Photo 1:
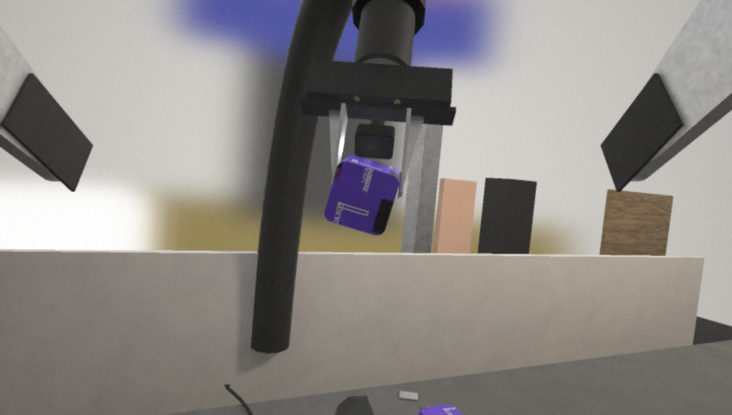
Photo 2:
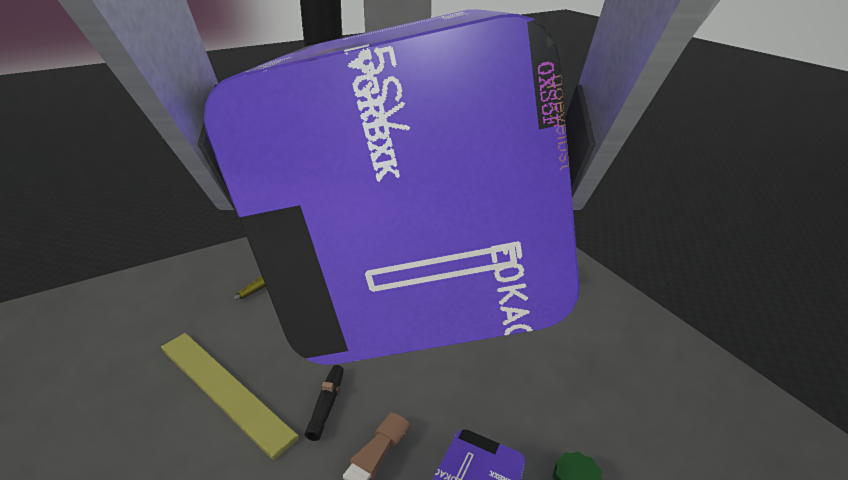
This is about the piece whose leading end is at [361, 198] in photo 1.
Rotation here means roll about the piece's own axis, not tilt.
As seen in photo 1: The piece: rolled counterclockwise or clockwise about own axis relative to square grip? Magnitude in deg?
12° clockwise
